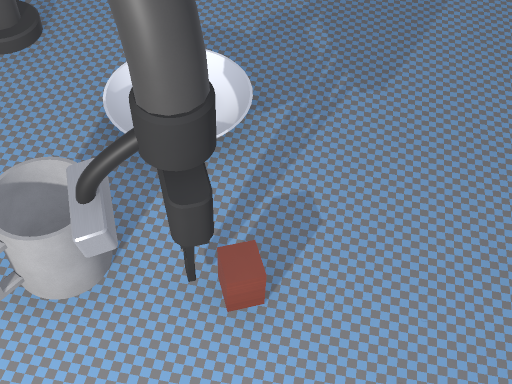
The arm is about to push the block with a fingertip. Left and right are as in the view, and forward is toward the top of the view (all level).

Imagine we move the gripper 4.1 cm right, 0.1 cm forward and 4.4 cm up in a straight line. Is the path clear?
No
